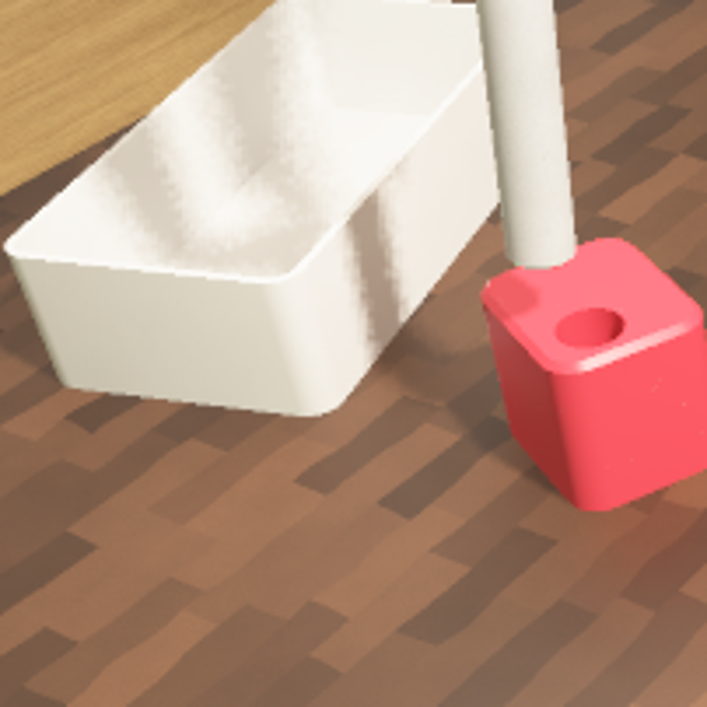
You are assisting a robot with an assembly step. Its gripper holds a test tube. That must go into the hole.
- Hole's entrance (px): [590, 327]
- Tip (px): [541, 254]
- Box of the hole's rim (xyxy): [554, 308, 625, 348]
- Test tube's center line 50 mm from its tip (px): [521, 65]
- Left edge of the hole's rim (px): [554, 333]
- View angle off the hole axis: 57 degrees
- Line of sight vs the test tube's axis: 62 degrees
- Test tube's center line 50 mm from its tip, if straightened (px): [505, 71]
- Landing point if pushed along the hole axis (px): [556, 329]
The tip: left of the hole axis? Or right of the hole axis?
Left
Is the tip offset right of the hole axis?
No
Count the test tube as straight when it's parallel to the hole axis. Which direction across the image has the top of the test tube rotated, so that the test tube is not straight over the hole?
Right
